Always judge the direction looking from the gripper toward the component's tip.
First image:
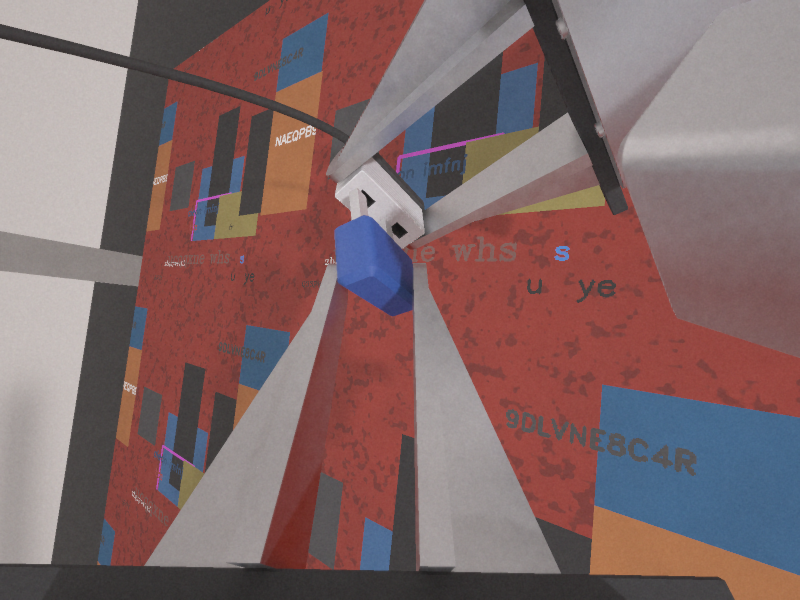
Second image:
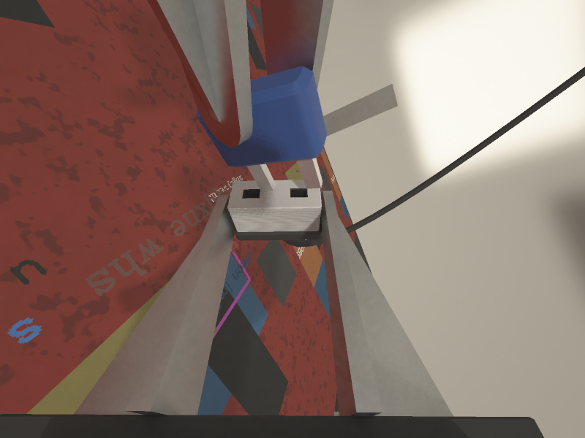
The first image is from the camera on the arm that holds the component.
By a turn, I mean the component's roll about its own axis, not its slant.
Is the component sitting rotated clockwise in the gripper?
no

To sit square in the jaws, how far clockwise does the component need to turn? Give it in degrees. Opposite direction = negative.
+25
